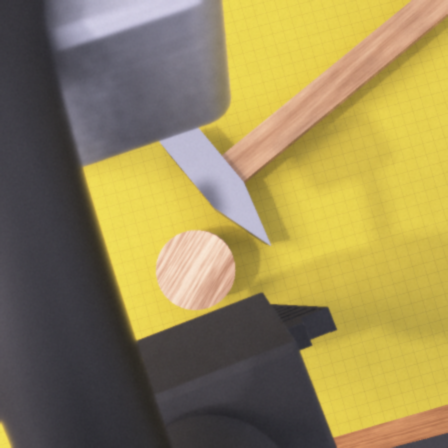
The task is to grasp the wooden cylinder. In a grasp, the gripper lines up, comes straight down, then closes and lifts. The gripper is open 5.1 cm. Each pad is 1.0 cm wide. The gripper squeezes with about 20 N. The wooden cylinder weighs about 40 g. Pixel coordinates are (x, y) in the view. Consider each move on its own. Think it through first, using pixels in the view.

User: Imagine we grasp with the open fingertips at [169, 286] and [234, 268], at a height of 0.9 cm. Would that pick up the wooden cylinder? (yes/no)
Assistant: Way in: a finger hits the wooden cylinder at [234, 266].
Answer: no

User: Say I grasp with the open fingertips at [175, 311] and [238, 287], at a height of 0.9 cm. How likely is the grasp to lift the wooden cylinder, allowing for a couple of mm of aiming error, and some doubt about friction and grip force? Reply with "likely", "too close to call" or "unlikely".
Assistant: Way in: clear.
The fingers overlap it by 2.0 cm from their tips.
They meet a corner or a slope.
That's too steep for friction to hold.
Answer: unlikely
